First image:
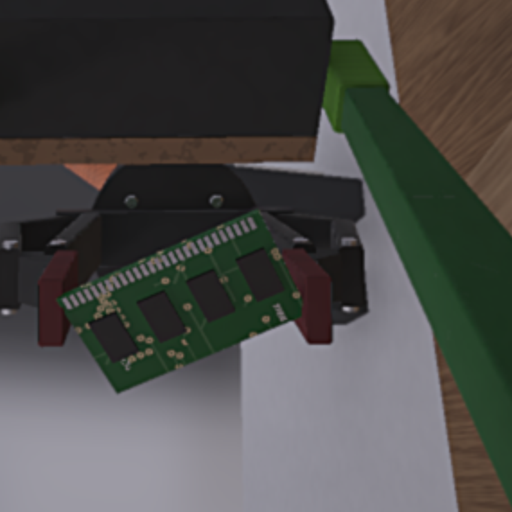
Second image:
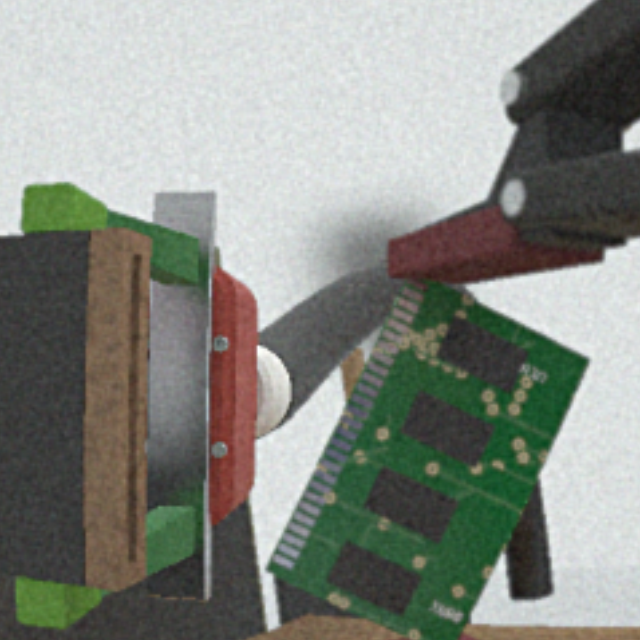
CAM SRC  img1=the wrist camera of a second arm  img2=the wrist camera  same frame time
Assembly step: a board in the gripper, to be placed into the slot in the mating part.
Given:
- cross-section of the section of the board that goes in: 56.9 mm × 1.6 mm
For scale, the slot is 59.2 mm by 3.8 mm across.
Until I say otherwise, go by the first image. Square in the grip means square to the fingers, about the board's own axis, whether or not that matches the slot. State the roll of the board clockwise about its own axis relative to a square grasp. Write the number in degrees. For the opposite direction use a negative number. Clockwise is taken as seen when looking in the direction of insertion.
4

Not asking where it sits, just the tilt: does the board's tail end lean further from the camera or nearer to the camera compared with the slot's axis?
Nearer

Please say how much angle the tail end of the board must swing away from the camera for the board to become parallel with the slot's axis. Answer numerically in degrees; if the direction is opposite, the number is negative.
12

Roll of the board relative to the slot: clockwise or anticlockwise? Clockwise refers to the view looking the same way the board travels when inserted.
Clockwise

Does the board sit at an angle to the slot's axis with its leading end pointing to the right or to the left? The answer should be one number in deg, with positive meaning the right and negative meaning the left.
-25

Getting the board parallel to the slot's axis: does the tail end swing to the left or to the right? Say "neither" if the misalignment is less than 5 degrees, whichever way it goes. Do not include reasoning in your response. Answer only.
Left

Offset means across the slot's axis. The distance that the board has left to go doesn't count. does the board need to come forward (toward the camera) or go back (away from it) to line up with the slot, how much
forward, 4.7 mm

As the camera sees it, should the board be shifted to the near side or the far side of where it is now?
the near side
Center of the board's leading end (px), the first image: (156, 254)
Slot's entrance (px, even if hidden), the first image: (155, 145)
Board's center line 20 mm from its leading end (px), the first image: (188, 311)
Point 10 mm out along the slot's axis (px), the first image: (155, 179)
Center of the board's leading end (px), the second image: (338, 419)
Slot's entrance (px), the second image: (132, 410)
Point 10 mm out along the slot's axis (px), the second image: (181, 412)
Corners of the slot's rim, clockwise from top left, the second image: (132, 252), (141, 255), (136, 561), (128, 565)
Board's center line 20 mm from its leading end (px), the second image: (444, 470)
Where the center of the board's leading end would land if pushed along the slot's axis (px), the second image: (121, 411)
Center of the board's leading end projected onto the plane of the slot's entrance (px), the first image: (155, 131)
